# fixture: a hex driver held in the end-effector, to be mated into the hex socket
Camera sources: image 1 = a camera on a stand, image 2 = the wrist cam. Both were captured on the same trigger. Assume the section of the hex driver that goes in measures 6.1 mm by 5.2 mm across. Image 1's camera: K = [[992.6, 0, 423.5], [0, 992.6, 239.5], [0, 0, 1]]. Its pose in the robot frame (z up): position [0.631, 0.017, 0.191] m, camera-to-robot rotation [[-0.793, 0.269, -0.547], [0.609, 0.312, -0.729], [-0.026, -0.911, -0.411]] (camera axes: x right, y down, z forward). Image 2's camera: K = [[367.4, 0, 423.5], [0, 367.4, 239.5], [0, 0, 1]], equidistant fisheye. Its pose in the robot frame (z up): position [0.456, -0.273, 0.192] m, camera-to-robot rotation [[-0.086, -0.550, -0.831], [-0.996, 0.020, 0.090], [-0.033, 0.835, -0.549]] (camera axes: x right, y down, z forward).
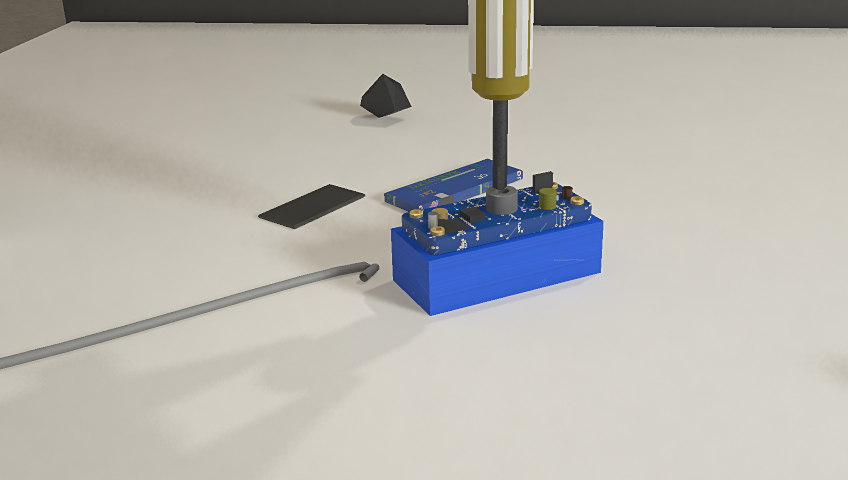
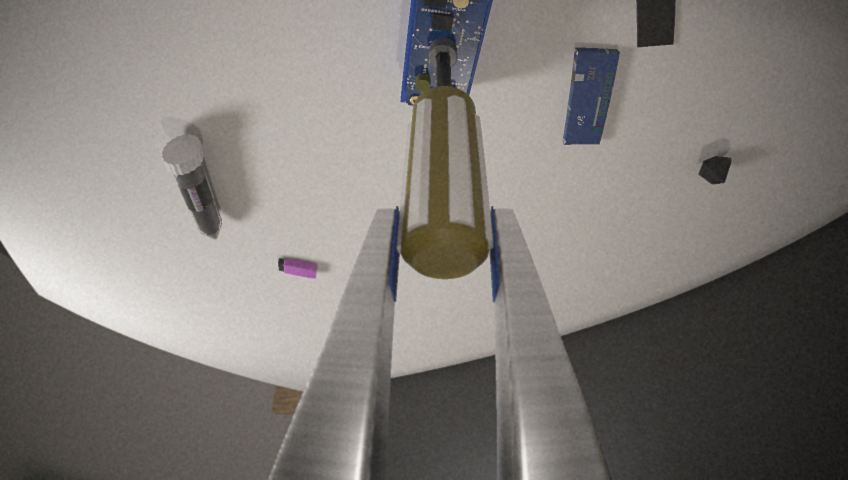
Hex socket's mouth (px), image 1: [501, 190]
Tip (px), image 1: [499, 187]
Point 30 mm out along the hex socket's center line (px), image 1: [502, 120]
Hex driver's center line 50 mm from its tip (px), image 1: [500, 68]
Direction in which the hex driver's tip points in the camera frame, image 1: [0.03, 0.91, 0.41]
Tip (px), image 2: [443, 57]
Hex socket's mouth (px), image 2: [443, 57]
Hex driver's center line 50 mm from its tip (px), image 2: [444, 124]
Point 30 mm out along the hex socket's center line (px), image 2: [443, 93]
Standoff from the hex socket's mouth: 1.5 mm
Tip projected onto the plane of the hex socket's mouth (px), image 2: [443, 55]
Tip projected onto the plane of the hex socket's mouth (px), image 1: [499, 190]
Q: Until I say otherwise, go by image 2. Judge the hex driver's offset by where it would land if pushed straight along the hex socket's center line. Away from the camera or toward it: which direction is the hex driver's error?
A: Toward the camera.
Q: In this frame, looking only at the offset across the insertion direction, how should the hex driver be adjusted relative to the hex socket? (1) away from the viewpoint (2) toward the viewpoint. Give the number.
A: 1
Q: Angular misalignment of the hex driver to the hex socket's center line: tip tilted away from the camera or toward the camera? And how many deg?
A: 0°
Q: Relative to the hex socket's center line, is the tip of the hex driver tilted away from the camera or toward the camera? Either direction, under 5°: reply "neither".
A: neither
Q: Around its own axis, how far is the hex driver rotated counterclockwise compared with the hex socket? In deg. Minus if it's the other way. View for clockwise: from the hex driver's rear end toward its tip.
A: 10
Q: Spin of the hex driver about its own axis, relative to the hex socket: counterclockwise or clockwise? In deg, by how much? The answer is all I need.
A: Counterclockwise, 10°
